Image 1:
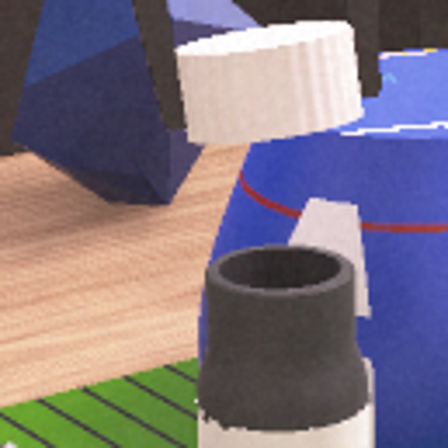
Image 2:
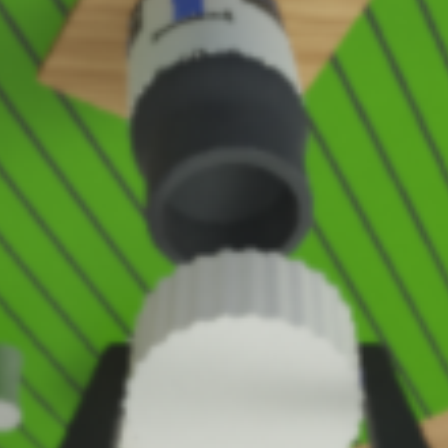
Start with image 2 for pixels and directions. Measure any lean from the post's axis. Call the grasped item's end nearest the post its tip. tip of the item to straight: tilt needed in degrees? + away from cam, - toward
-9.9°
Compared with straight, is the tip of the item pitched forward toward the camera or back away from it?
The tip is pitched back away from the camera.
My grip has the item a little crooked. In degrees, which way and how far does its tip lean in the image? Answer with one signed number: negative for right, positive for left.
-4.6°
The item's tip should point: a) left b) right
a
